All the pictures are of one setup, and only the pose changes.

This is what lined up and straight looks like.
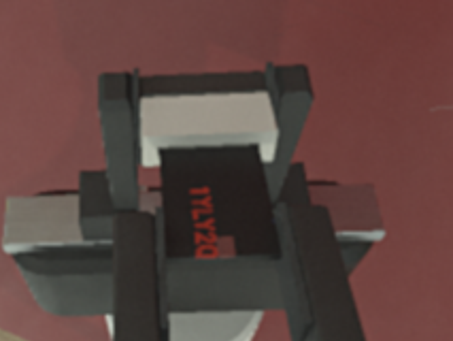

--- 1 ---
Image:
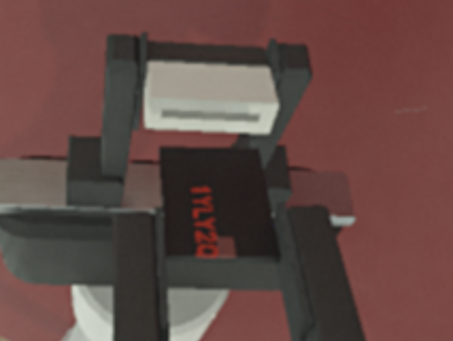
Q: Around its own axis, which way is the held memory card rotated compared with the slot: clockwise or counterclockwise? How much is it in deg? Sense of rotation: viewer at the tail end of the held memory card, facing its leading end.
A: counterclockwise, 2 degrees
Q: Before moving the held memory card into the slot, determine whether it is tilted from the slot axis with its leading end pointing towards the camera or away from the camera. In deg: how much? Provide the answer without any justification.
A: away, 1 degree
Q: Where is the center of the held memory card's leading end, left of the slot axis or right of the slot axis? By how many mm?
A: left, 1.7 mm
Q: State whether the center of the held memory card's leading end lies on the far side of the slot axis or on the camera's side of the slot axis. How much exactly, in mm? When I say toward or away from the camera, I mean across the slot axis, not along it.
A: far side, 1.6 mm
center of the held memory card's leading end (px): (208, 149)
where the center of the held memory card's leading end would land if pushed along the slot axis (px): (204, 121)
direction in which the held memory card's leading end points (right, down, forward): [-0.01, -0.77, 0.64]

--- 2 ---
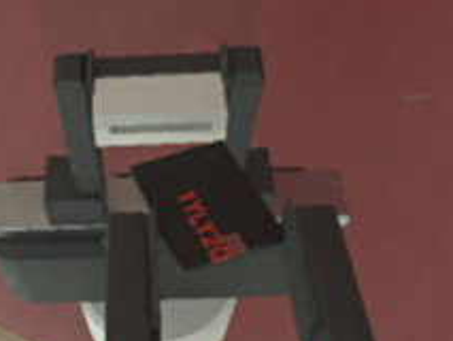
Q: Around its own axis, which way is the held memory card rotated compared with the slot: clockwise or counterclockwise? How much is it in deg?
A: 0 degrees
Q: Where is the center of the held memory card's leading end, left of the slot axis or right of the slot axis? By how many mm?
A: right, 3.2 mm
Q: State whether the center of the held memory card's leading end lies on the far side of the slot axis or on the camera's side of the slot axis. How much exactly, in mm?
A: far side, 2.8 mm
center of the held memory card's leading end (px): (175, 154)
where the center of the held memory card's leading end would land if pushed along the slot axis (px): (173, 135)
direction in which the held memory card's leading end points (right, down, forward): [-0.35, -0.71, 0.62]

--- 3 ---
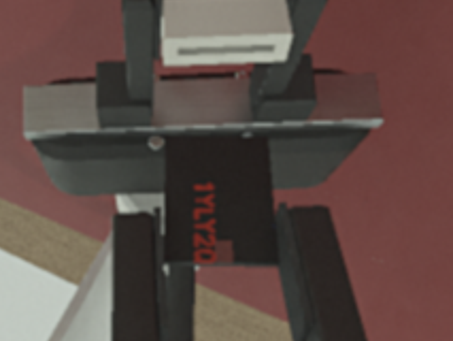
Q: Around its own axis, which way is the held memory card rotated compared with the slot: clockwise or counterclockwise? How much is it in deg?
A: 0 degrees
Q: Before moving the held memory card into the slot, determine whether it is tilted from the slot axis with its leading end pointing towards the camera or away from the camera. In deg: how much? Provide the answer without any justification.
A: away, 2 degrees
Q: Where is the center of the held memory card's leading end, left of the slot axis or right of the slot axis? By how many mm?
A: left, 4.8 mm
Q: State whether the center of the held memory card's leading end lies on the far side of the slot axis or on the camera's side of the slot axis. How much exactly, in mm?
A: camera's side, 1.4 mm
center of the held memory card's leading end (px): (216, 138)
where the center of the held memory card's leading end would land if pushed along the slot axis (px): (207, 49)
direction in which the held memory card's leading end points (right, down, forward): [0.04, -0.88, 0.48]

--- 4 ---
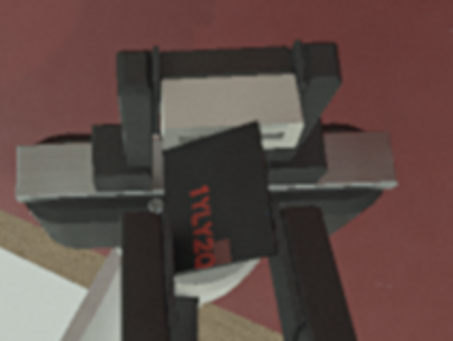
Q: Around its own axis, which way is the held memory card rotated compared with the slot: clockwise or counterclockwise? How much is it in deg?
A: counterclockwise, 28 degrees
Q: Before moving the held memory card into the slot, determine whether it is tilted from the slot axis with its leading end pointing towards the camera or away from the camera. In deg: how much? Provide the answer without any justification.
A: 0 degrees
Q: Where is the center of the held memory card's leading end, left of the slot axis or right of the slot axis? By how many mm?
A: left, 5.0 mm
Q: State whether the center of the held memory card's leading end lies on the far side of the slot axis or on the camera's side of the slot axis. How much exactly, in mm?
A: camera's side, 1.7 mm
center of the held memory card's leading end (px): (209, 137)
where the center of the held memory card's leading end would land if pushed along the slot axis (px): (209, 136)
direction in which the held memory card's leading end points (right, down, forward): [-0.02, -0.89, 0.46]

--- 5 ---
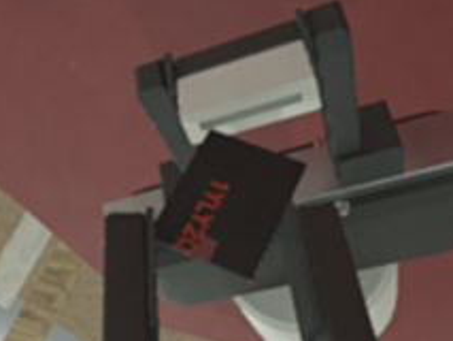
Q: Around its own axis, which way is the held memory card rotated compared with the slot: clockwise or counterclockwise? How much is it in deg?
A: clockwise, 19 degrees
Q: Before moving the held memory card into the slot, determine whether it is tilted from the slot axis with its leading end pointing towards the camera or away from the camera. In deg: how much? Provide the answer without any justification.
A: towards, 1 degree
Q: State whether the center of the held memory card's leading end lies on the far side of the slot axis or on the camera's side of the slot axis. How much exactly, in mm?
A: far side, 3.0 mm
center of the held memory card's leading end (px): (257, 147)
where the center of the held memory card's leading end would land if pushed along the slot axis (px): (251, 121)
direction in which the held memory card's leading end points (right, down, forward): [0.48, -0.77, 0.42]

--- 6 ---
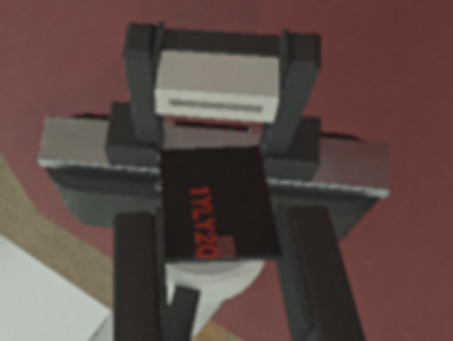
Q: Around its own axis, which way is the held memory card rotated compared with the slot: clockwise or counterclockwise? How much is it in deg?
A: 0 degrees
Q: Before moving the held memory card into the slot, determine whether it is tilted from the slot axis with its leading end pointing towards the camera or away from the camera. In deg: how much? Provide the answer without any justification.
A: away, 9 degrees
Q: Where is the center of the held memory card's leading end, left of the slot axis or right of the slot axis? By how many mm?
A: left, 0.6 mm
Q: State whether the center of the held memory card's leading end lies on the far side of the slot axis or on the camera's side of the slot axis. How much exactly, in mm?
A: camera's side, 7.4 mm
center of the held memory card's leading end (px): (208, 149)
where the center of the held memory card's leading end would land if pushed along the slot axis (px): (214, 86)
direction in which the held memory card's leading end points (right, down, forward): [-0.01, -0.77, 0.64]

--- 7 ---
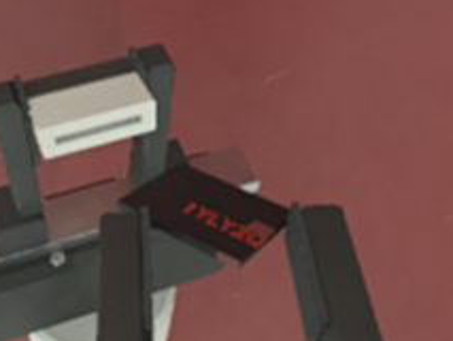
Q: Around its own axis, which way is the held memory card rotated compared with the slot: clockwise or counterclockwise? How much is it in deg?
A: clockwise, 12 degrees
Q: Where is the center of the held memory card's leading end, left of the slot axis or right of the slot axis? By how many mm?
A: right, 4.9 mm
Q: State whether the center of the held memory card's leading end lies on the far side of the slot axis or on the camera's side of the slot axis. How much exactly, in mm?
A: camera's side, 1.7 mm
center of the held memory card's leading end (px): (149, 183)
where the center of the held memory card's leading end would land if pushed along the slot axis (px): (113, 116)
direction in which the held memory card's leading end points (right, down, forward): [-0.76, -0.38, 0.53]
